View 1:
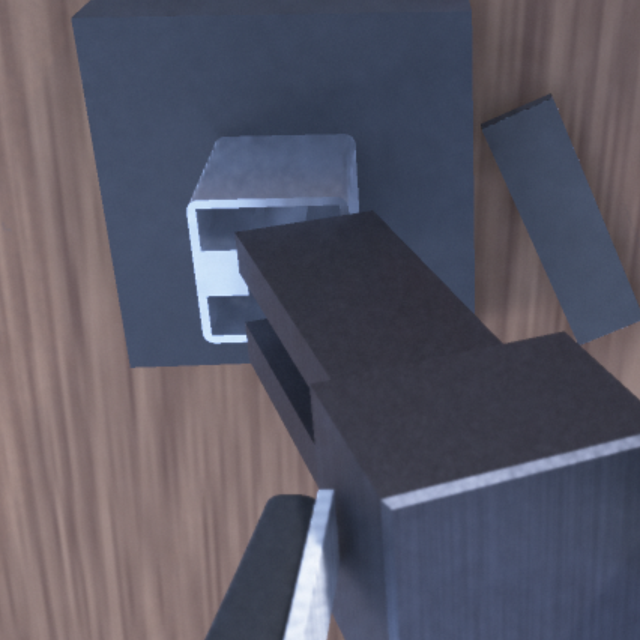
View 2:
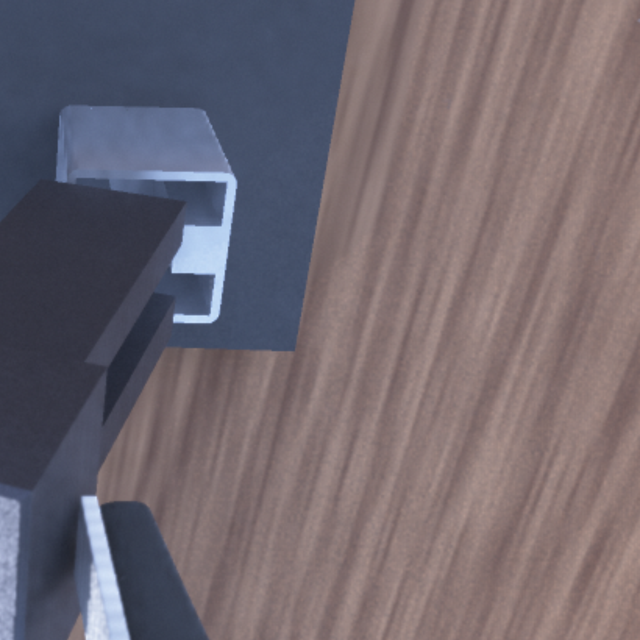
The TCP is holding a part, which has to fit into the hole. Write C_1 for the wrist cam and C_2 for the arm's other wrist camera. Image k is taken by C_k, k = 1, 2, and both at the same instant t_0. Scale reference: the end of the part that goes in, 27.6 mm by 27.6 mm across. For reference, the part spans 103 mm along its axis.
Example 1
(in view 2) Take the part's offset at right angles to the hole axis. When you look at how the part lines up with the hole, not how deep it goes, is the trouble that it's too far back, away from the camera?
No
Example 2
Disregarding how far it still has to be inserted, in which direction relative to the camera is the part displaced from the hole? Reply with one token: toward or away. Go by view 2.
toward
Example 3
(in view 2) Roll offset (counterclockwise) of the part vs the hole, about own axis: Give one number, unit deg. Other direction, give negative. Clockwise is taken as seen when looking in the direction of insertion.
0
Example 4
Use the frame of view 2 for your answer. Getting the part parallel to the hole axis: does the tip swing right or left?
left
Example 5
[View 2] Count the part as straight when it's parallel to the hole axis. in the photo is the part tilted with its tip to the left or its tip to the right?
right
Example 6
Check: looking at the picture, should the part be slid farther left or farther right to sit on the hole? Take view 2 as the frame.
Farther right
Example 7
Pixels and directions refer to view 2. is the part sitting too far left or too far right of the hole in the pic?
too far left
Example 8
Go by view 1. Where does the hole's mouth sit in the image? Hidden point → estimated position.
[274, 271]
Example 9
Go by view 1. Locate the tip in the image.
[310, 285]
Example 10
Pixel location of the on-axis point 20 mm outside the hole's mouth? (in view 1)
[264, 316]
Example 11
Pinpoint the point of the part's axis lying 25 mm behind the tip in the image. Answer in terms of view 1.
[348, 338]
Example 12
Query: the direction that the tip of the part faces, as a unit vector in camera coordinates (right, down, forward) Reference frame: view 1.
[-0.41, -0.42, 0.81]
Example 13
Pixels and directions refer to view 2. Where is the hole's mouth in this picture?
[144, 248]
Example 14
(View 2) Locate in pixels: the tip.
[106, 257]
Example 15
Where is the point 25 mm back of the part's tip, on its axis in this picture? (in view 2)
[66, 314]
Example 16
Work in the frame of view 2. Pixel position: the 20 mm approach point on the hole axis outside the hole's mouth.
[155, 293]
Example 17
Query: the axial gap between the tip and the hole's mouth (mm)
6
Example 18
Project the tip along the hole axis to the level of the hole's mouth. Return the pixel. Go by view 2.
[104, 244]
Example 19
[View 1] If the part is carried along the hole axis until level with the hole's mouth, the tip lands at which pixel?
[312, 273]
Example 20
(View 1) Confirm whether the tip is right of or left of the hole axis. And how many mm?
8 mm right
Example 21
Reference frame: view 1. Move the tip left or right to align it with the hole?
left
